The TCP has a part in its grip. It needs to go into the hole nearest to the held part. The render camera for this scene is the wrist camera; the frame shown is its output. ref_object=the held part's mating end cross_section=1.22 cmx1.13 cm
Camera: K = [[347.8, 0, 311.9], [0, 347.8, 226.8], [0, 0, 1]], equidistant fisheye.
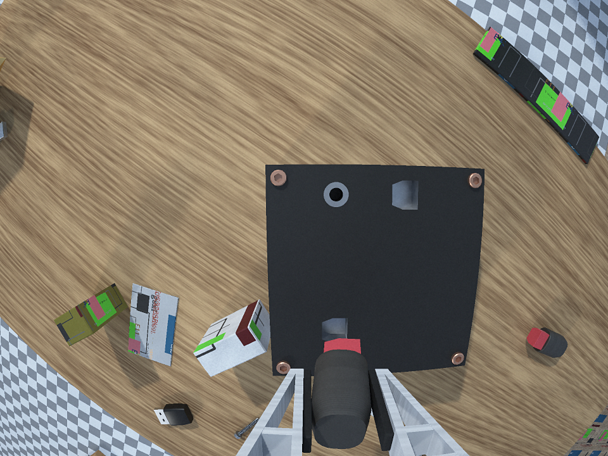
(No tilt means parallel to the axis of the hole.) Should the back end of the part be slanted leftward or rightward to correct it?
It should be slanted rightward.
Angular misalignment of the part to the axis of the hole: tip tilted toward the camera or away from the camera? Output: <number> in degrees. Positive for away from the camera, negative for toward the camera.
-7
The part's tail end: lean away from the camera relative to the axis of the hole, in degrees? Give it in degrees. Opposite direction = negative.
7
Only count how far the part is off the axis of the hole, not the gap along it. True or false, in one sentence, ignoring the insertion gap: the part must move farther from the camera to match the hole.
True, it must move farther from the camera.
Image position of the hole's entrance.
(334, 330)
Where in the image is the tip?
(341, 352)
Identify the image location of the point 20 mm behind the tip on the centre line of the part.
(340, 394)
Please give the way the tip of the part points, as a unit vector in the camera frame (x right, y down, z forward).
[0.07, -0.29, 0.95]
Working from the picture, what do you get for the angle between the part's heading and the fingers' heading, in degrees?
7
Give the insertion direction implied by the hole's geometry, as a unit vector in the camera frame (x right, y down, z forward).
[-0.01, -0.15, 0.99]
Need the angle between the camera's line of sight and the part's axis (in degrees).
37
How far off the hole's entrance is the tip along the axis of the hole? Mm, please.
42.6 mm
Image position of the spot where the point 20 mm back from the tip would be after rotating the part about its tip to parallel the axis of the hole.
(347, 386)
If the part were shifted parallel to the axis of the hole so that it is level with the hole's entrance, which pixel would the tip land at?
(332, 306)
